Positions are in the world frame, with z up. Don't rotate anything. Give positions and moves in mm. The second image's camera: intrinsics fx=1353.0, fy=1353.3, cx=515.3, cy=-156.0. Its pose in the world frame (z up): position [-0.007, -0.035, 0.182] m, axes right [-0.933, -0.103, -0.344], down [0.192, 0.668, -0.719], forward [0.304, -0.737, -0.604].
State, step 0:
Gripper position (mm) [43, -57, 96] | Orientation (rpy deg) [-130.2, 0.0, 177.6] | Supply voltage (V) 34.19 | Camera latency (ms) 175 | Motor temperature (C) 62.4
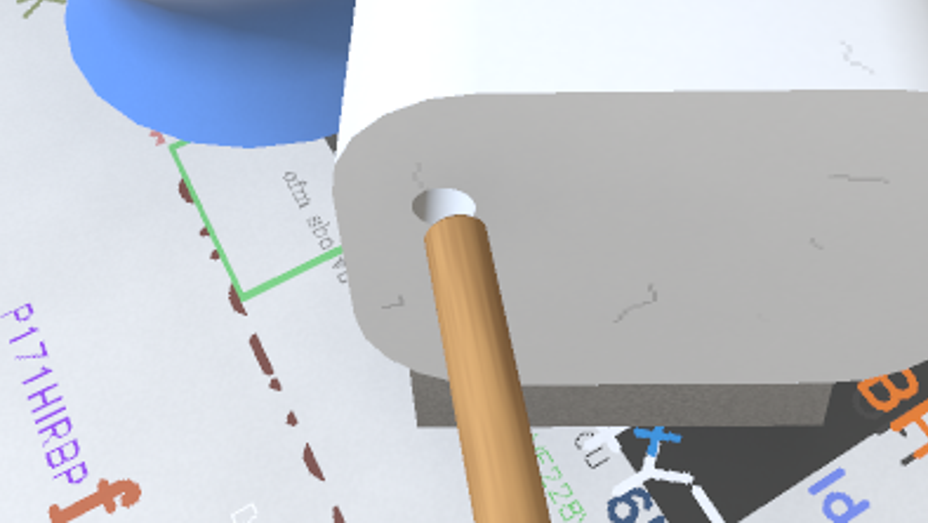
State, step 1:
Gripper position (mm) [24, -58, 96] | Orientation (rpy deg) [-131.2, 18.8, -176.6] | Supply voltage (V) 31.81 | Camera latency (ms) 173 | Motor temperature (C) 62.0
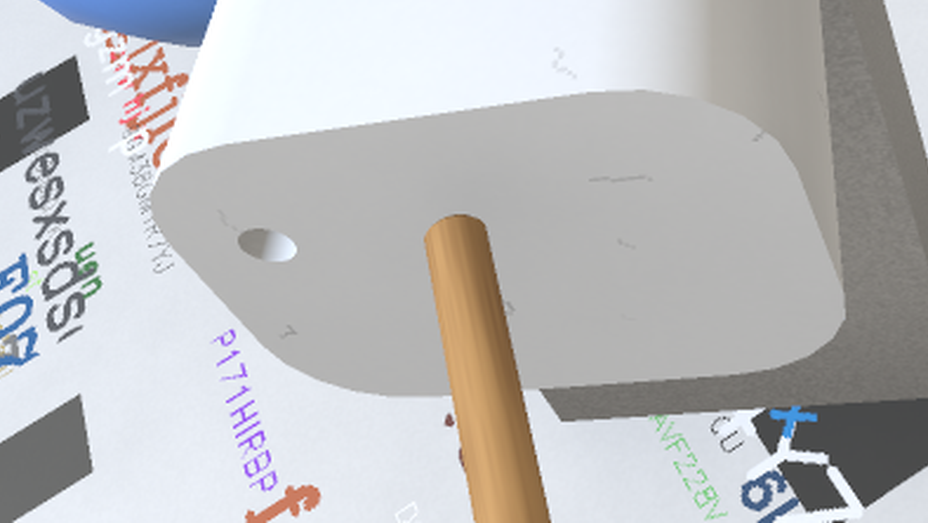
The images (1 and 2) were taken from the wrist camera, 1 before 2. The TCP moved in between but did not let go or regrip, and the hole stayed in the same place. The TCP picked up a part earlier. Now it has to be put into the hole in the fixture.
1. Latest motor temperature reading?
62.0 C
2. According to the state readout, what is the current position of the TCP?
[24, -58, 96]
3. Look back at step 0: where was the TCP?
[43, -57, 96]
